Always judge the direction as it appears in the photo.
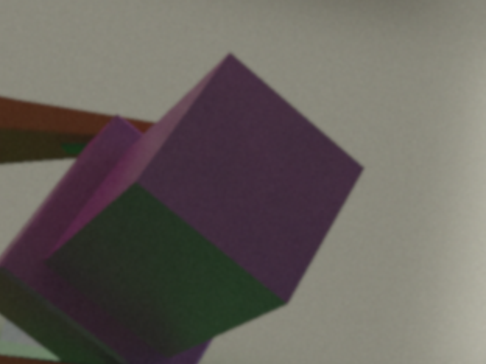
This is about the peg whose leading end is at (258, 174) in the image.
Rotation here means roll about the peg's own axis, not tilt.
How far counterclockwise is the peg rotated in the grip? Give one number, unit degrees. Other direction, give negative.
-18
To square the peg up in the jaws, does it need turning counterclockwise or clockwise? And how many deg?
18° counterclockwise
